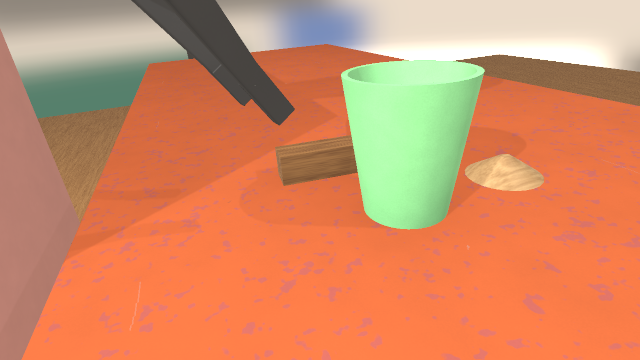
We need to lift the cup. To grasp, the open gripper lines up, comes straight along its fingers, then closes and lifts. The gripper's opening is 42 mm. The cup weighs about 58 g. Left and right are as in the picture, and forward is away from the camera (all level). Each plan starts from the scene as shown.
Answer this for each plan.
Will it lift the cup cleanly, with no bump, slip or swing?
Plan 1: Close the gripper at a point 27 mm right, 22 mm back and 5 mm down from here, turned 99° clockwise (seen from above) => No.
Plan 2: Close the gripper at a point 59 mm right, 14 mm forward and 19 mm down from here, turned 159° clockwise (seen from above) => Yes.
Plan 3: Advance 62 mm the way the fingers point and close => No.
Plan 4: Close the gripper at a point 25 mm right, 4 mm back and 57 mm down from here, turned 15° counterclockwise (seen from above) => No.
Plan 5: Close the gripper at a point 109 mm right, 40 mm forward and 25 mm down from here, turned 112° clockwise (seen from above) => No.
